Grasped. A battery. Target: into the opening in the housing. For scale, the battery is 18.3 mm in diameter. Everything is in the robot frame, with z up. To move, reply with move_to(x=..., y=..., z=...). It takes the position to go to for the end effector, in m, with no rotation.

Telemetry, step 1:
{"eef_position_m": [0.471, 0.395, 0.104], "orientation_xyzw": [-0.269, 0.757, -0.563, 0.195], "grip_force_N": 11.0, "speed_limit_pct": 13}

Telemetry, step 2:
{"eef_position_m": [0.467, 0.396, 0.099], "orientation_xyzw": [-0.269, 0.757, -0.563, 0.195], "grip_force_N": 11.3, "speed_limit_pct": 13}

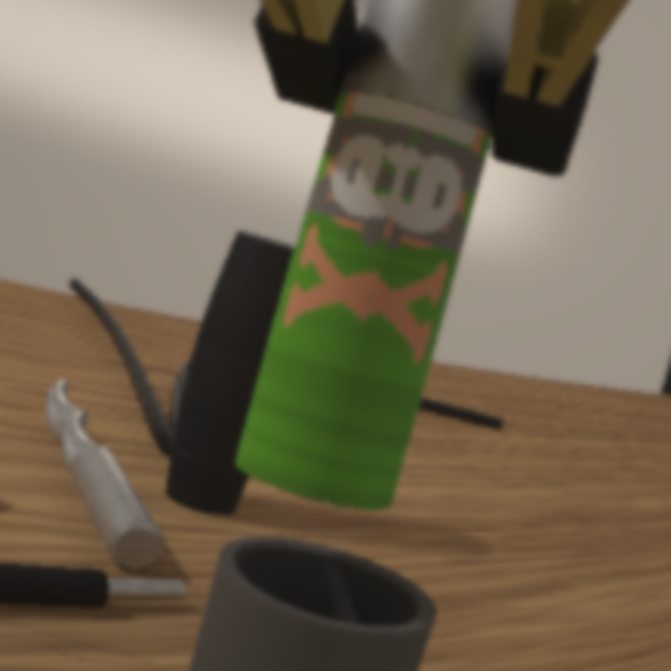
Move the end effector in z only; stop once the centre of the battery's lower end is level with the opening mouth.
move_to(x=0.467, y=0.396, z=0.089)

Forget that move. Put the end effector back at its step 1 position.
move_to(x=0.471, y=0.395, z=0.104)

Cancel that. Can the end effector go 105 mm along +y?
move_to(x=0.467, y=0.501, z=0.099)
